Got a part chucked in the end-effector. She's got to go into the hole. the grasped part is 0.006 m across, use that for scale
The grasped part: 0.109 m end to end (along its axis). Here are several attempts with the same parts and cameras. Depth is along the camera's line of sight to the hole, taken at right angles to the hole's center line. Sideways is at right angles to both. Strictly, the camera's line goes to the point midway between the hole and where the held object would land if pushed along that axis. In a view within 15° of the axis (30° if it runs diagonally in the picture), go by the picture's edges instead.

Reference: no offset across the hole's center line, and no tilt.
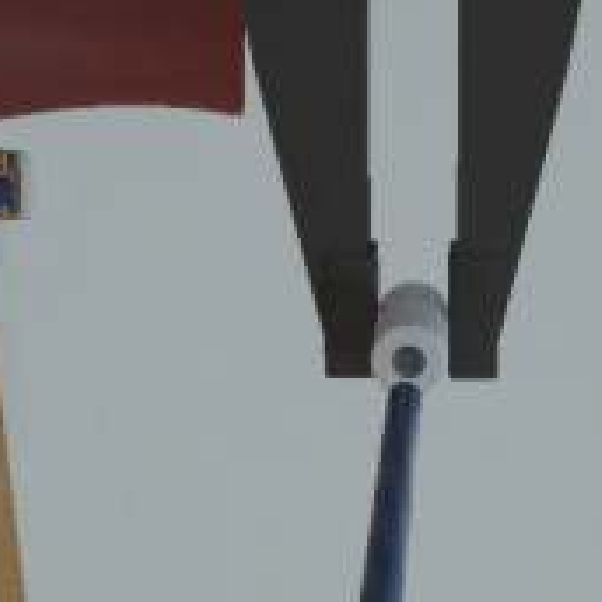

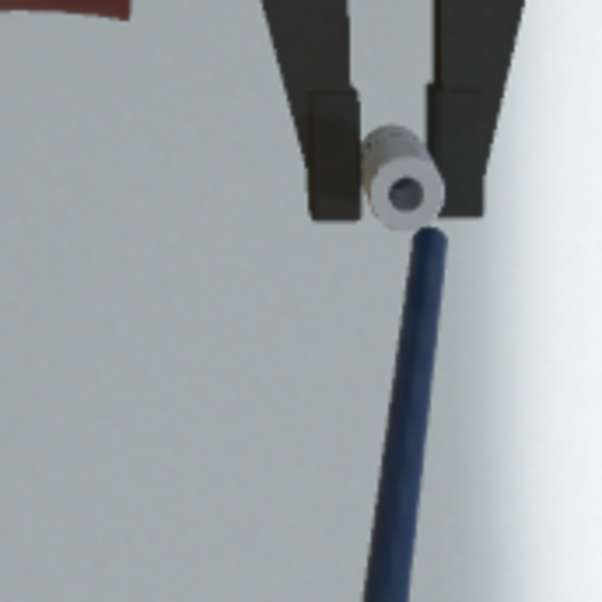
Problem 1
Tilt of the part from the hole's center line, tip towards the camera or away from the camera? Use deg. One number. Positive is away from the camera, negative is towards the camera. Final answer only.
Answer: -12.7

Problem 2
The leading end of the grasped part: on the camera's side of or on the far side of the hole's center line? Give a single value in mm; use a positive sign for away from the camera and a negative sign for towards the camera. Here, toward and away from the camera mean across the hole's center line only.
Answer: -1.1
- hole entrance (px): (406, 194)

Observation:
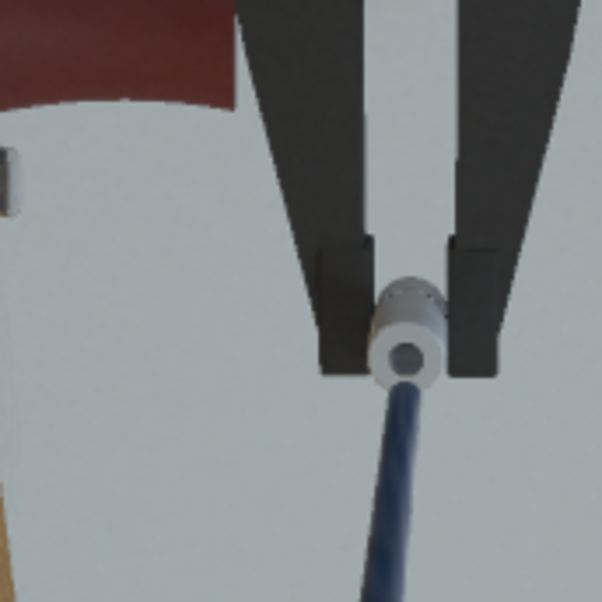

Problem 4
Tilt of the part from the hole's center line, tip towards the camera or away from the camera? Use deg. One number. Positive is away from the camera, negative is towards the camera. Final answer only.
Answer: 0.0

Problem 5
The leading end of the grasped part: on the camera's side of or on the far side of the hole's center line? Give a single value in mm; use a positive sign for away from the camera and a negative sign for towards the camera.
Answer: 3.4
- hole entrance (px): (406, 359)
